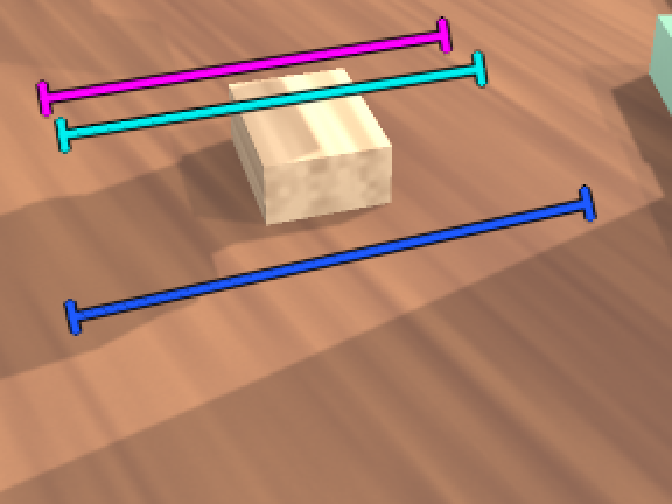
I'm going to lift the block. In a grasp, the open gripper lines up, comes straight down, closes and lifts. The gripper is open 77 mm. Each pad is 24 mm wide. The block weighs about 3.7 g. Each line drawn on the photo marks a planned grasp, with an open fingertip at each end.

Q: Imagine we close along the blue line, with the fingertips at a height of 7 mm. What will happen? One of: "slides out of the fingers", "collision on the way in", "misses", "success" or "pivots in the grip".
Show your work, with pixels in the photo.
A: Open fingertips: (73, 317) and (587, 203)
Way in: clear.
Between the pads: nothing. They close 8 mm to the side of it.
Answer: misses
